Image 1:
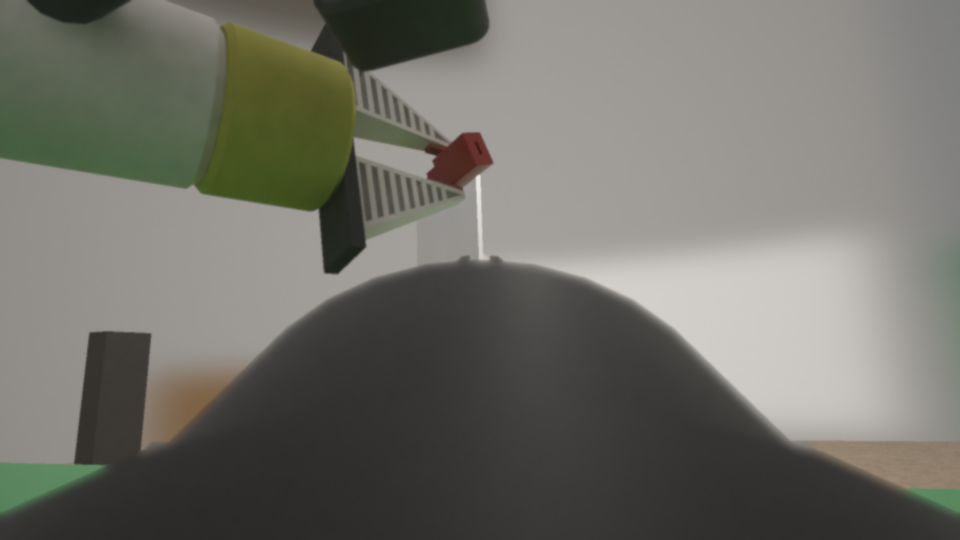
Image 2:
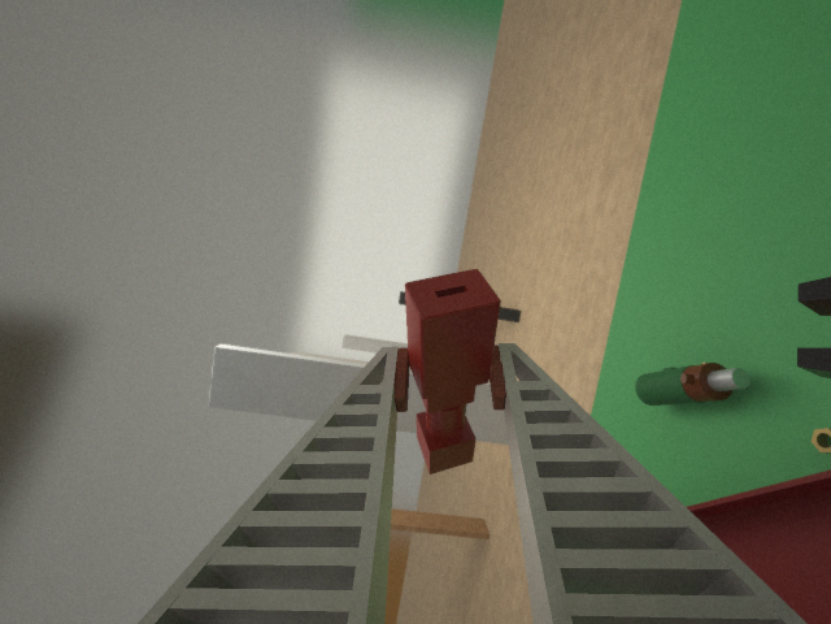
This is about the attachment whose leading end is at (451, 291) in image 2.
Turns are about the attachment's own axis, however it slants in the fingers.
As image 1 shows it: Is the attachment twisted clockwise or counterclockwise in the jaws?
counterclockwise
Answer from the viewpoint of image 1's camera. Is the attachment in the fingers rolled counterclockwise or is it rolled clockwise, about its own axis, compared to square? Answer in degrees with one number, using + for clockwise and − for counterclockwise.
-19
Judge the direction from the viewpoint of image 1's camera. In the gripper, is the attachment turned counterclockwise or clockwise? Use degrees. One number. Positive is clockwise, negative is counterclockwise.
-19
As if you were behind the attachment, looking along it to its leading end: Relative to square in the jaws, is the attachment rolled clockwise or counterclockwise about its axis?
clockwise
